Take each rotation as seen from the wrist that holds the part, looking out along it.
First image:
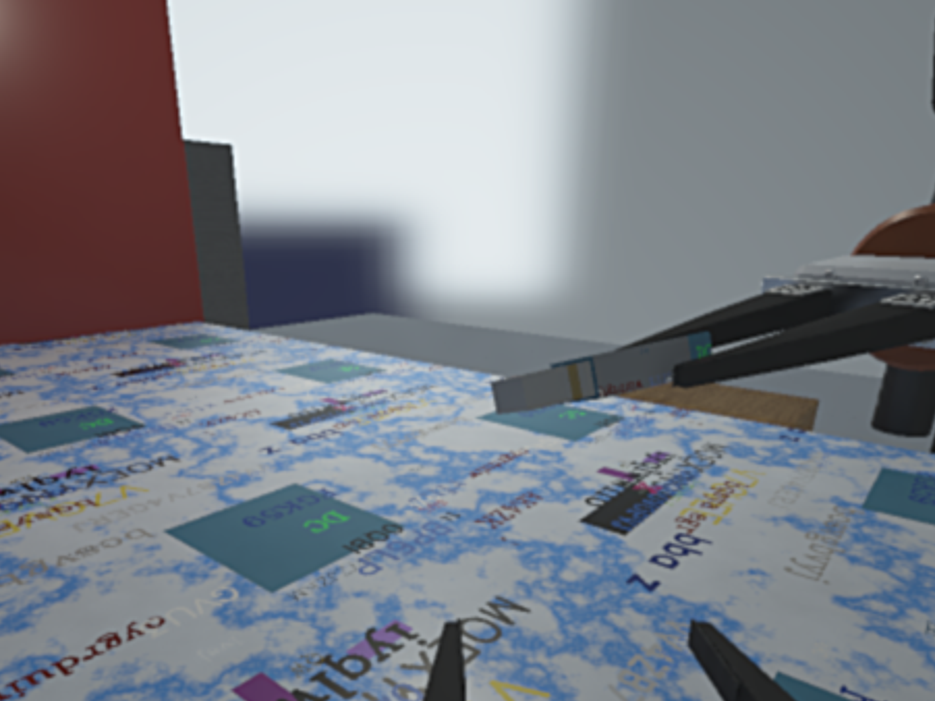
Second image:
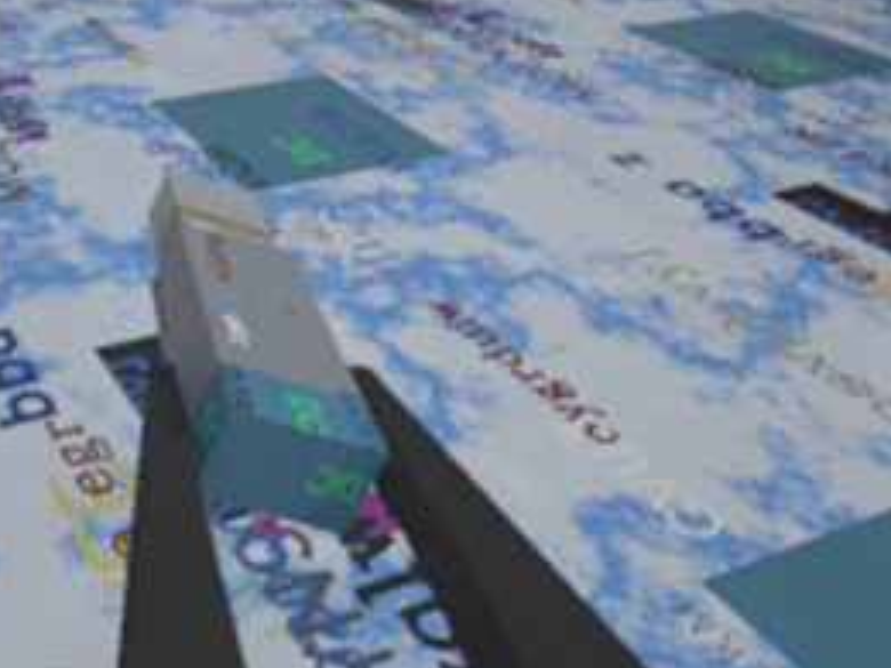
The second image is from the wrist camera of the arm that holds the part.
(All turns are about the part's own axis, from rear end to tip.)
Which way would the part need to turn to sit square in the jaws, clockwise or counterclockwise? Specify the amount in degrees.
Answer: 18° counterclockwise
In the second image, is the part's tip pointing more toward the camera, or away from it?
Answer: Away
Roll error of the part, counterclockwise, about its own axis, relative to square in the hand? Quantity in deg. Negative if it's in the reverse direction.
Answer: -18
